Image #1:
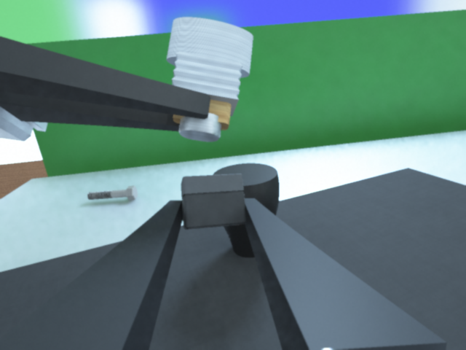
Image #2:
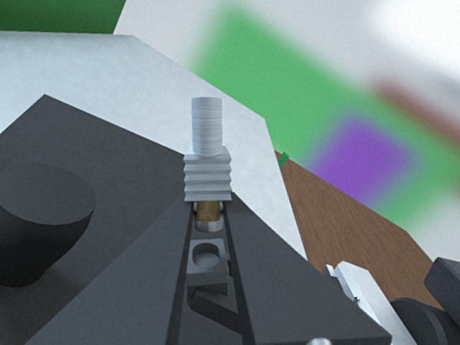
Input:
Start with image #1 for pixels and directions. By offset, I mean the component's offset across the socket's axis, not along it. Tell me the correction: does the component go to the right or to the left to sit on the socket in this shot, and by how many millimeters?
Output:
To the right, 4.0 millimeters
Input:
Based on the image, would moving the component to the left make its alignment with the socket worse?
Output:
Yes
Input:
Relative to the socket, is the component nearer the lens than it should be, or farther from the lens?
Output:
Nearer
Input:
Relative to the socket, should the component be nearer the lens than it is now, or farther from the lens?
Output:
Farther
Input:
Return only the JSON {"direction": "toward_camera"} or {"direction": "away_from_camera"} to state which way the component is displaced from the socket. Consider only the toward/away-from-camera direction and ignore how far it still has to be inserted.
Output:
{"direction": "toward_camera"}
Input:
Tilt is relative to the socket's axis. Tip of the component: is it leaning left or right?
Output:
Left.
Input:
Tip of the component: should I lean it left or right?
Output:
Right.
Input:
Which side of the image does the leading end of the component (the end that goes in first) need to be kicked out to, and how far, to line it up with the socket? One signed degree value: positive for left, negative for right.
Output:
-11°
